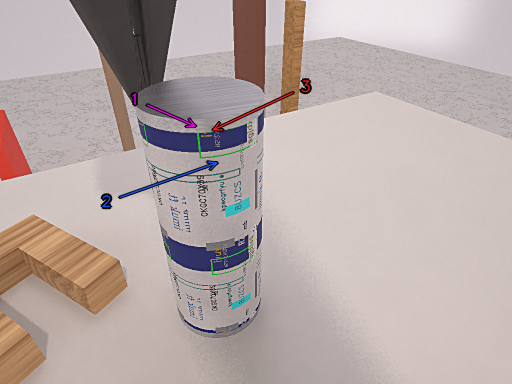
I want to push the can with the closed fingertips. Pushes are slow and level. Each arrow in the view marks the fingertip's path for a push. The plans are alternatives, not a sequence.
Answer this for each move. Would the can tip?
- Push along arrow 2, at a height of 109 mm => Yes.
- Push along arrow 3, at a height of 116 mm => Yes.
